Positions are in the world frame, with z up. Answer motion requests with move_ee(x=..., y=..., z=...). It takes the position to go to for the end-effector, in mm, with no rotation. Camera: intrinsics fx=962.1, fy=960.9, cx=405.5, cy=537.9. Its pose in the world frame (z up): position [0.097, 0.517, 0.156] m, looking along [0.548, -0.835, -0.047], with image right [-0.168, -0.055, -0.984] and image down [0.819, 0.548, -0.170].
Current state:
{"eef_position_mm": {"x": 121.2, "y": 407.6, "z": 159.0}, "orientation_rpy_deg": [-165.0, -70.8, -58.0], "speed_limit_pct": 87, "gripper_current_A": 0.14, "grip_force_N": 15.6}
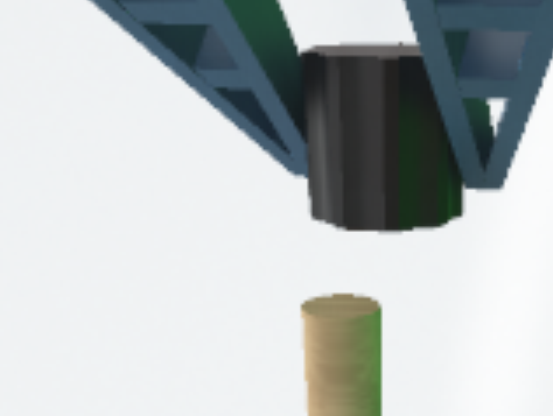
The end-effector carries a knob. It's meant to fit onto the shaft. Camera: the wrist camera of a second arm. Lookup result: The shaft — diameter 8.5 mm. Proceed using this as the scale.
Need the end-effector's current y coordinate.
407.6
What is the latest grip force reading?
15.6 N
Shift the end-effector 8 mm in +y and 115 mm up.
move_ee(x=121.2, y=415.6, z=274.0)
